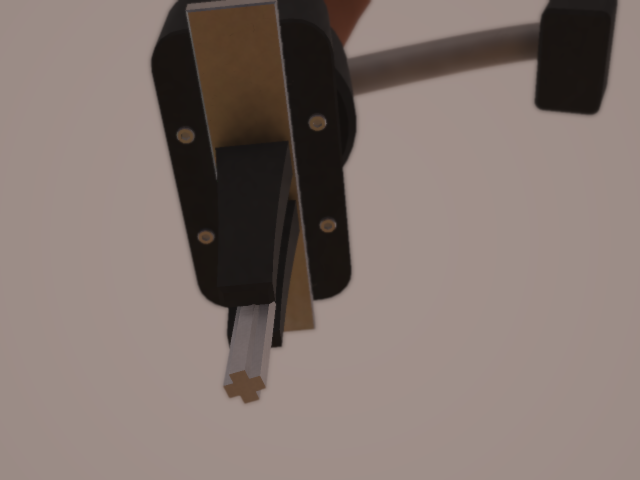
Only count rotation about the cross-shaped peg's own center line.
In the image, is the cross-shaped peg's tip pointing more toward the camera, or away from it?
Toward
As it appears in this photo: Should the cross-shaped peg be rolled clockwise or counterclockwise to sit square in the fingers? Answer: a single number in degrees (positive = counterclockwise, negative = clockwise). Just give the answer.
-15
